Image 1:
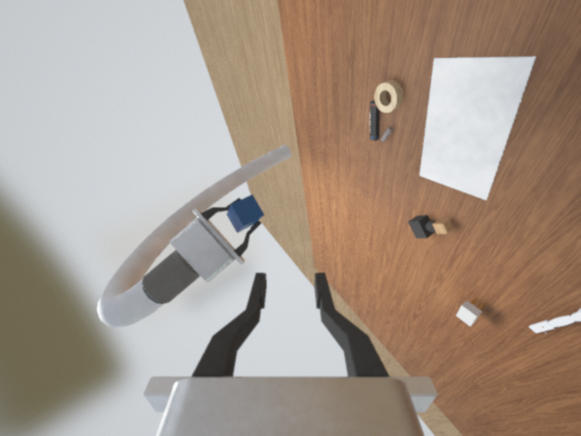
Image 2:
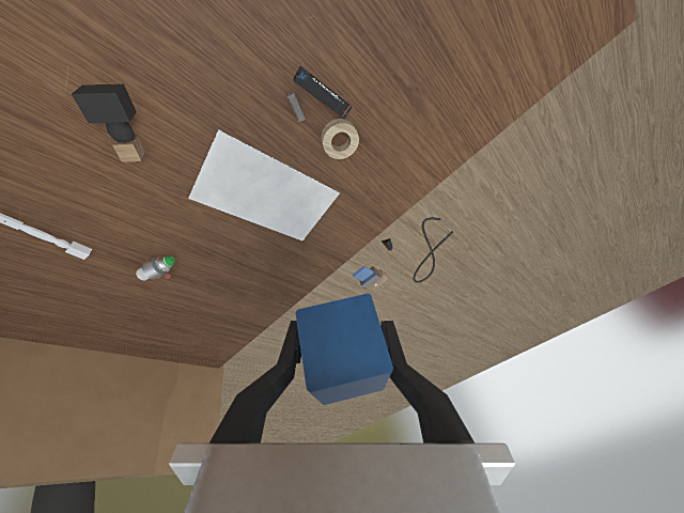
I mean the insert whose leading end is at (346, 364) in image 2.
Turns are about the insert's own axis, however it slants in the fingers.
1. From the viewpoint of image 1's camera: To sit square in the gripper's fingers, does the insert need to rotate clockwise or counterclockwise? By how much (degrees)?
Counterclockwise, 13 deg
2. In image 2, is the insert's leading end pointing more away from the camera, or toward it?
Away
